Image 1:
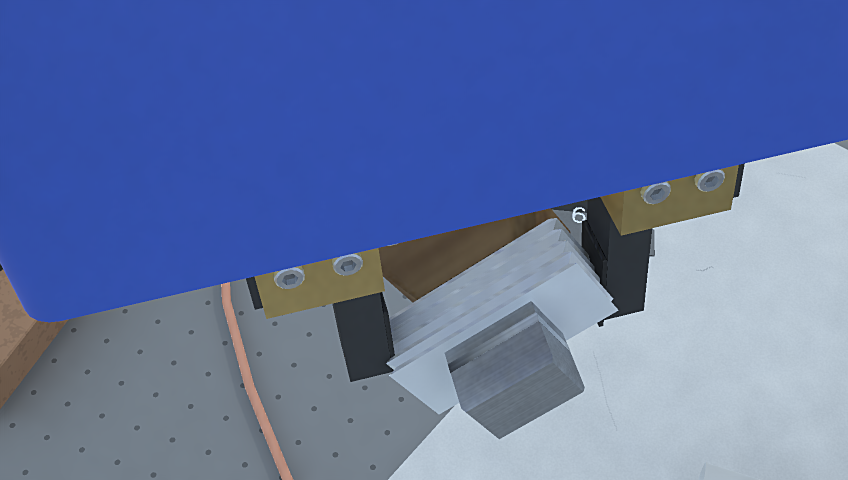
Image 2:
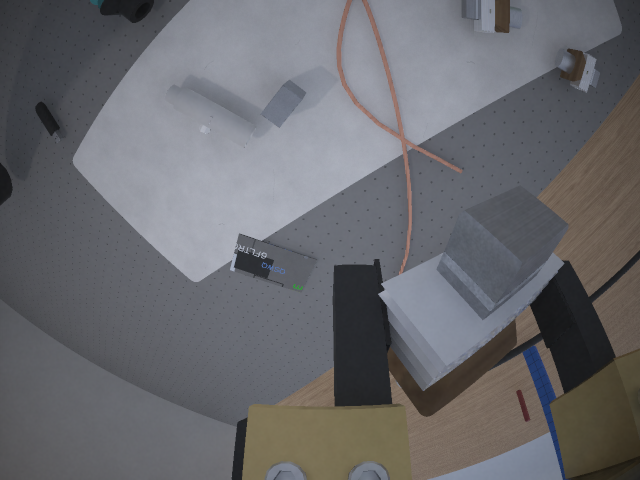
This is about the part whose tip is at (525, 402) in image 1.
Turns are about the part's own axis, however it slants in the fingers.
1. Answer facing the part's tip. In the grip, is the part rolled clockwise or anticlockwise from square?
Anticlockwise
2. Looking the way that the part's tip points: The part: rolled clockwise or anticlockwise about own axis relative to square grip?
Clockwise
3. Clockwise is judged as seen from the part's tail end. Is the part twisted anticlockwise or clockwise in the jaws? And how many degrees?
Clockwise, 29°
